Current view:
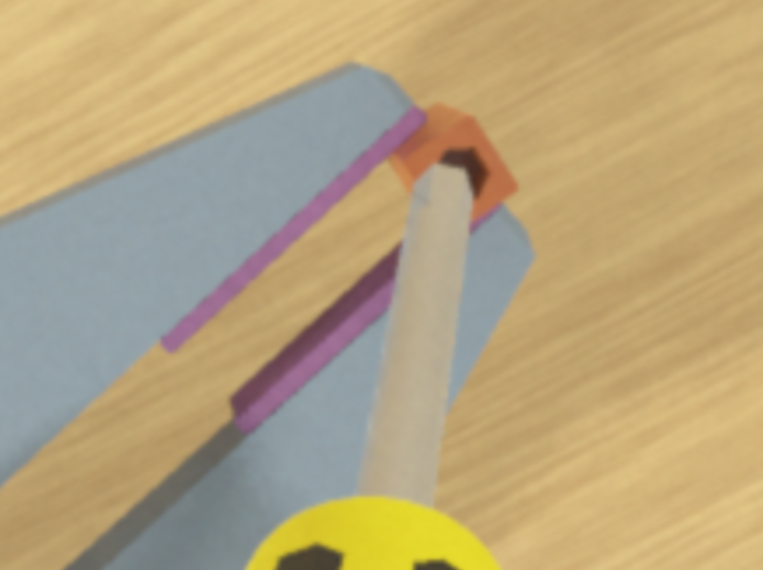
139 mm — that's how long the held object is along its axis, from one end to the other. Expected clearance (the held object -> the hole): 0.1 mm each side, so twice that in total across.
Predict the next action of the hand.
Swing the held object's rear end 10° right and 17° toward the top of the picture, pivoting on its tip. Roll it 16° counterclockwise, as seen from its rear end. Move the held object 3 mm right. Then slide it straight in.
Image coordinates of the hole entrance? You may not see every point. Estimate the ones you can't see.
(461, 174)
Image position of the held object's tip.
(443, 189)
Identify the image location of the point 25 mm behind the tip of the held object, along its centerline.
(425, 305)
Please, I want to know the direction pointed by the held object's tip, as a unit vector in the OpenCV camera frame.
[0.16, -0.50, 0.85]
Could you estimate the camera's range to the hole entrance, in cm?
23.6 cm
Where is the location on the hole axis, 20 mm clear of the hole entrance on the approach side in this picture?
(492, 193)
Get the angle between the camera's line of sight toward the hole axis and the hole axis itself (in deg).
9
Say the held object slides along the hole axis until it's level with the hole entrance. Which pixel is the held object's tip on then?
(426, 178)
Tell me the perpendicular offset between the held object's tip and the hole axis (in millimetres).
3
